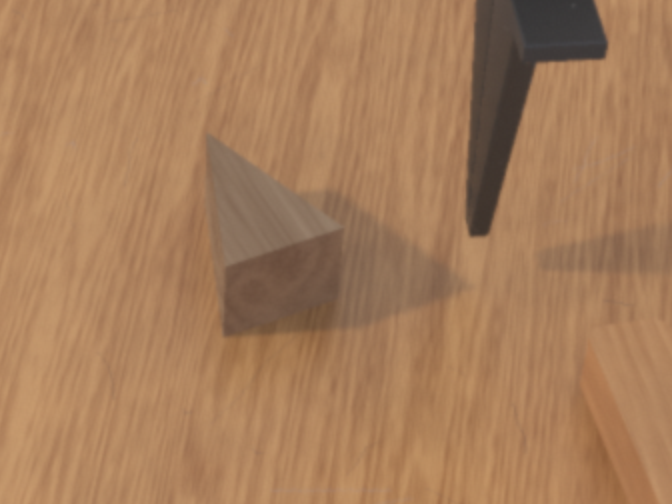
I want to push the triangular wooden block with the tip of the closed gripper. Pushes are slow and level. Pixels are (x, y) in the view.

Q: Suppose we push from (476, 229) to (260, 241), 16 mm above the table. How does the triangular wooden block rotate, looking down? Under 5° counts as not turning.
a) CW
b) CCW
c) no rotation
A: a
